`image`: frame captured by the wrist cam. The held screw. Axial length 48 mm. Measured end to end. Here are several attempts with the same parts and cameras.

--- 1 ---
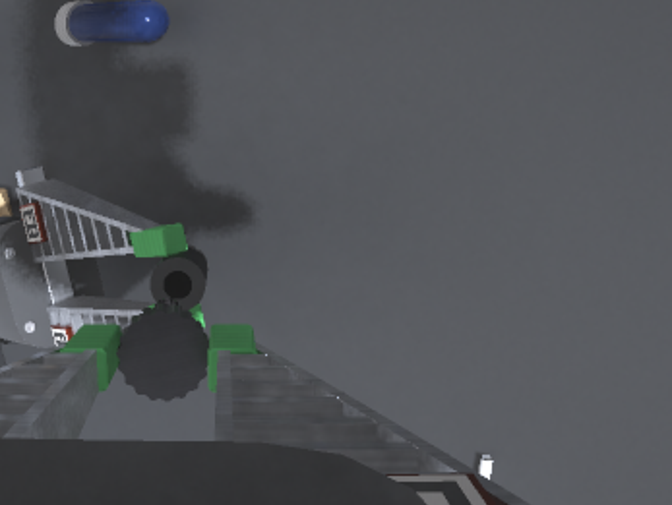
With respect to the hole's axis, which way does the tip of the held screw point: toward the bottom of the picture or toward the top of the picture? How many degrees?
Down, 1.2 deg

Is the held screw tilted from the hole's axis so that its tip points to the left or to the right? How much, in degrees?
Left, 3.8 deg

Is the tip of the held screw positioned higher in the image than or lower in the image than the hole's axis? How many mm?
Lower, 3.2 mm

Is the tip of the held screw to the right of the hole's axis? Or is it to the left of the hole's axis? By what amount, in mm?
Left, 1.3 mm

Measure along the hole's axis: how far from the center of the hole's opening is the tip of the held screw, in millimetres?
Hard to tell from nearly end-on: roughly 10 to 31 mm. A look from the side would help.

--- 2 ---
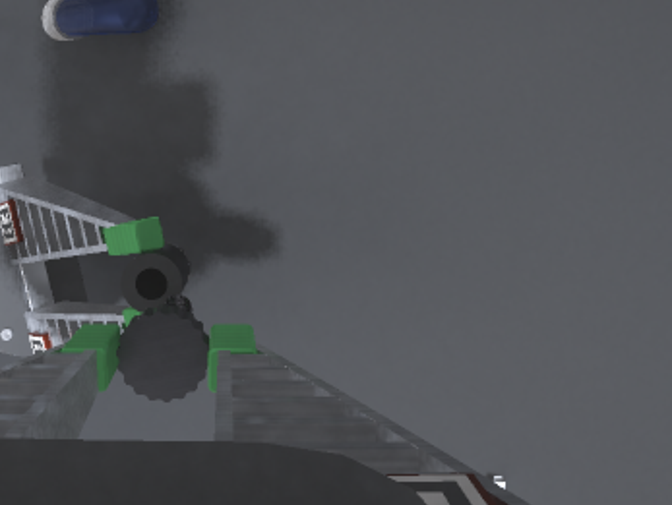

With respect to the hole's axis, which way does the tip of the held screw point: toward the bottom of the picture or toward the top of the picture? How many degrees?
Up, 1.4 deg

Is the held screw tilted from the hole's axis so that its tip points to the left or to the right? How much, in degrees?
Left, 1.1 deg

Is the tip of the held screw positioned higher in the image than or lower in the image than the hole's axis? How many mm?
Lower, 6.5 mm

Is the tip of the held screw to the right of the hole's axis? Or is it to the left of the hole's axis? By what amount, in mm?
Right, 7.3 mm

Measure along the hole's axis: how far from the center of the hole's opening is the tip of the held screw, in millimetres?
Hard to tell from nearly end-on: roughly 0 to 9 mm. A look from the side would help.

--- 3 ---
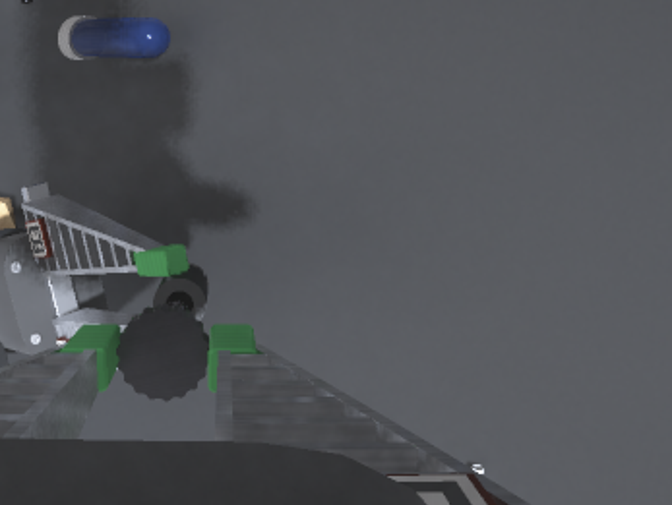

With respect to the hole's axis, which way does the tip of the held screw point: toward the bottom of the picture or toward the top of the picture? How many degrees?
Down, 2.8 deg

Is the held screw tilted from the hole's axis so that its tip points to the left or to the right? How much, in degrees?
Left, 0.6 deg

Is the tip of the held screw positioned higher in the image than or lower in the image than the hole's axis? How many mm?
Higher, 3.5 mm

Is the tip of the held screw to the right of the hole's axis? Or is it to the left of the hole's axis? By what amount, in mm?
Right, 1.1 mm

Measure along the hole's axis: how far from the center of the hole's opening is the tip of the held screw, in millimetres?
Hard to tell from nearly end-on: roughly 16 to 39 mm. A look from the side would help.

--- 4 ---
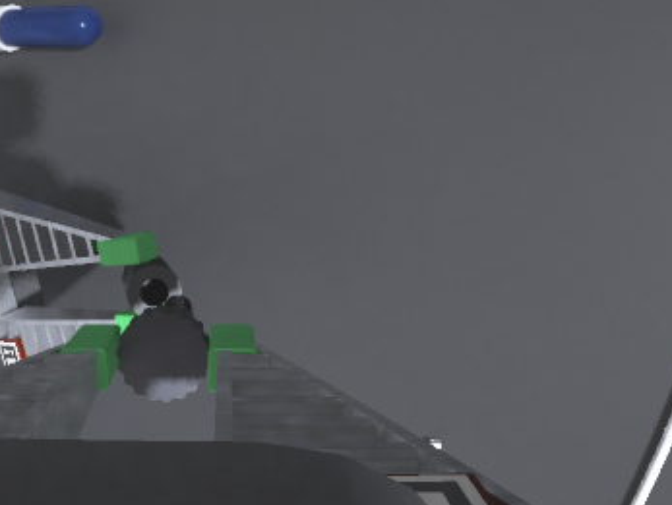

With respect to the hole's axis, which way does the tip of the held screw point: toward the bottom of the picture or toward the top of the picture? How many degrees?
0.0 deg

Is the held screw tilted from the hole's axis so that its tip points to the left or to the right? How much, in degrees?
Right, 11.0 deg

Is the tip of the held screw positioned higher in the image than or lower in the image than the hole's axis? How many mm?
Higher, 0.1 mm

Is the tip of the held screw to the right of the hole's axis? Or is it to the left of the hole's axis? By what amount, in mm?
Right, 4.2 mm

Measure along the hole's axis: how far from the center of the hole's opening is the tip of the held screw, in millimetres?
Hard to tell from nearly end-on: roughly 11 to 33 mm. A look from the side would help.

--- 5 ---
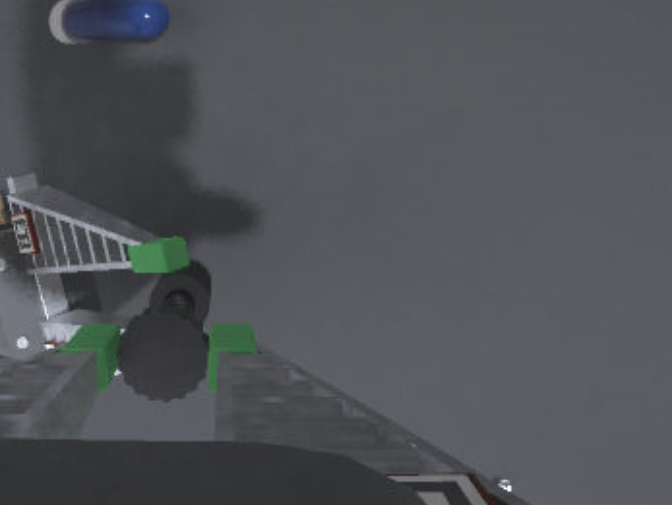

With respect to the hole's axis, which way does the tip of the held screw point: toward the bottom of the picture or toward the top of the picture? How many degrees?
0.0 deg

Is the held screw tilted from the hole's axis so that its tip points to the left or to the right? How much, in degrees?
0.0 deg

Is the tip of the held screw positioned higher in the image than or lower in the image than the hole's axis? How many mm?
0.0 mm

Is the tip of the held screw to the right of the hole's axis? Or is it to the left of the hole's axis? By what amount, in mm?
0.0 mm

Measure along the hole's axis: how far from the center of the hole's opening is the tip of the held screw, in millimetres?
Hard to tell from nearly end-on: roughly 0 to 13 mm. A look from the side would help.

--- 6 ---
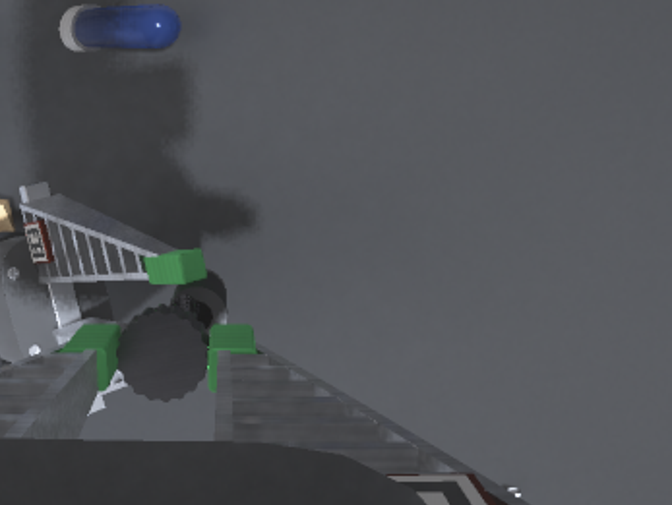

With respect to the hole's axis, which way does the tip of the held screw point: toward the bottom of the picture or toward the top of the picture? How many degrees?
Up, 0.1 deg

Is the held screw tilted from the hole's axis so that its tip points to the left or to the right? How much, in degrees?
Right, 2.4 deg

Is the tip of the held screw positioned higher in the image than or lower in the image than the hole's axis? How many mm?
Higher, 3.6 mm

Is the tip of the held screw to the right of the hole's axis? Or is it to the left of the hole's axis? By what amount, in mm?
Left, 3.1 mm

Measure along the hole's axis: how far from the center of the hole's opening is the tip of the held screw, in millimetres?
Hard to tell from nearly end-on: roughly 0 to 14 mm. A look from the side would help.

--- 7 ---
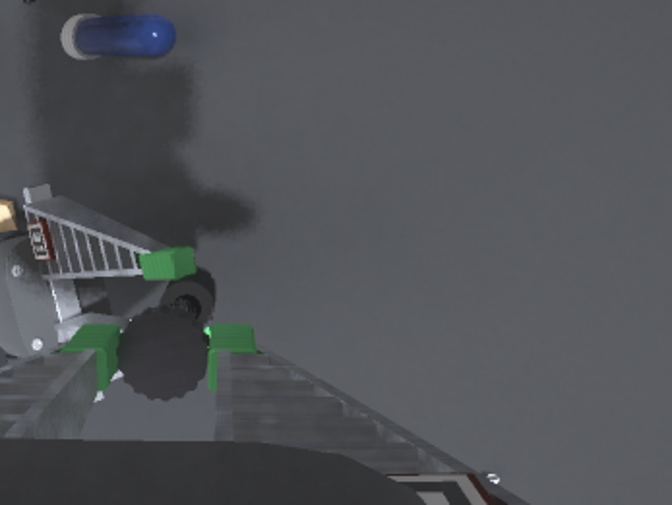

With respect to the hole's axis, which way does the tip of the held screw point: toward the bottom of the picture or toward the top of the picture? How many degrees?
Down, 1.4 deg

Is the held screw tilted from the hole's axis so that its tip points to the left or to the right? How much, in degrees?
Right, 1.1 deg

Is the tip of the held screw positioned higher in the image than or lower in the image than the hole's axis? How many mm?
Higher, 3.3 mm

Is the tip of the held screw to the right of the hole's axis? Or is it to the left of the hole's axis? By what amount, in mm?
0.0 mm

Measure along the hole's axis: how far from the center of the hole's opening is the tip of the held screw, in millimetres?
Hard to tell from nearly end-on: roughly 8 to 29 mm. A look from the side would help.

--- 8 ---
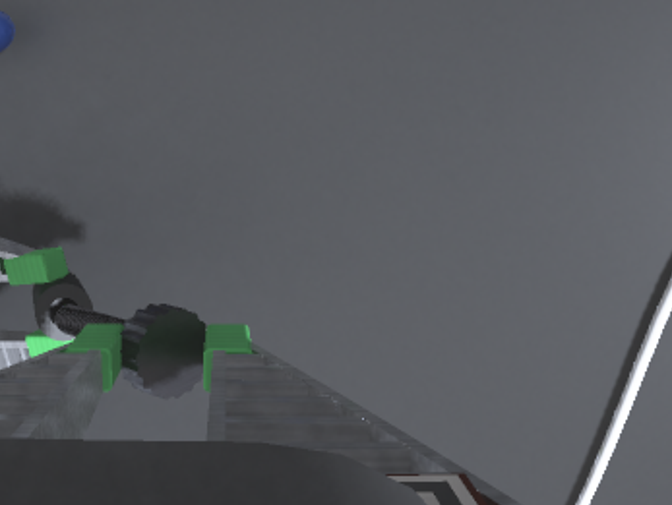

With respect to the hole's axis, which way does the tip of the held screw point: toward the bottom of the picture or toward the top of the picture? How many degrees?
Down, 0.6 deg

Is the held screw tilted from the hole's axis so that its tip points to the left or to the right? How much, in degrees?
Left, 23.0 deg

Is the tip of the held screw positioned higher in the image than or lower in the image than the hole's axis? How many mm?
Higher, 1.8 mm

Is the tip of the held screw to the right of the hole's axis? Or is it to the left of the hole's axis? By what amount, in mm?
Left, 0.1 mm

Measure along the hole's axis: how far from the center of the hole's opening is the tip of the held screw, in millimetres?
Hard to tell from nearly end-on: roughly 4 to 24 mm. A look from the side would help.
